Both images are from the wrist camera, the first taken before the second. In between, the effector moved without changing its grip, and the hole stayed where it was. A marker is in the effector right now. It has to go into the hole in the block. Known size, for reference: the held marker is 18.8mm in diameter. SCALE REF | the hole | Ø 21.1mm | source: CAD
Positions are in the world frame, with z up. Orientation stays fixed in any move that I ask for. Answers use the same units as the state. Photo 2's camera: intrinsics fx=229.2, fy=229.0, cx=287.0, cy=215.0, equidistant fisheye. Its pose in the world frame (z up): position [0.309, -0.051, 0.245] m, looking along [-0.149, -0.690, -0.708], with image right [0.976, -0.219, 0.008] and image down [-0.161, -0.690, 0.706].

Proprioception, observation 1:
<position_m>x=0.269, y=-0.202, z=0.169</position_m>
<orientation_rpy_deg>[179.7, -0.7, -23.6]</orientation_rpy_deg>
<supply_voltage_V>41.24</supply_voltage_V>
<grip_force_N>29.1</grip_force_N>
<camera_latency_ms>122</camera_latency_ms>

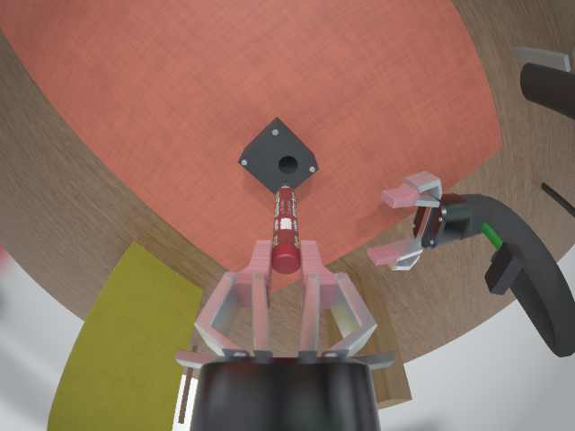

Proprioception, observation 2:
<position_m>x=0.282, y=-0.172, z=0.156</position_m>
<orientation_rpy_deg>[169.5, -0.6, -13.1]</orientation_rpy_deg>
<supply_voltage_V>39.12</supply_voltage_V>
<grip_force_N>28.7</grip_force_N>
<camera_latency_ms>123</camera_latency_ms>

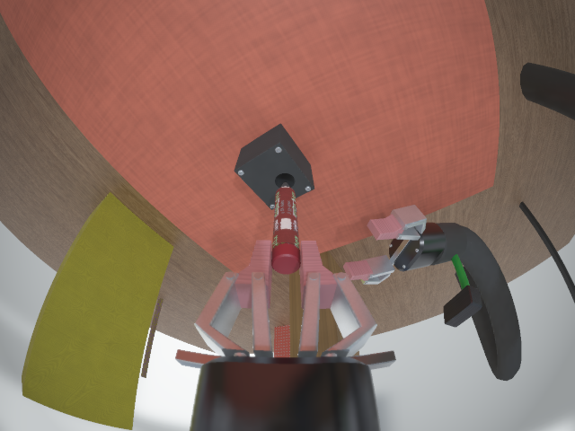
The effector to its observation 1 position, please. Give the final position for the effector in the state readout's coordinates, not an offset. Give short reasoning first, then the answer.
Now at x=0.282, y=-0.172, z=0.156
Move by x=-0.013, y=-0.030, z=0.013
x: 0.282 - 0.013 = 0.269
y: -0.172 - 0.030 = -0.202
z: 0.156 + 0.013 = 0.169
Final answer: x=0.269, y=-0.202, z=0.169
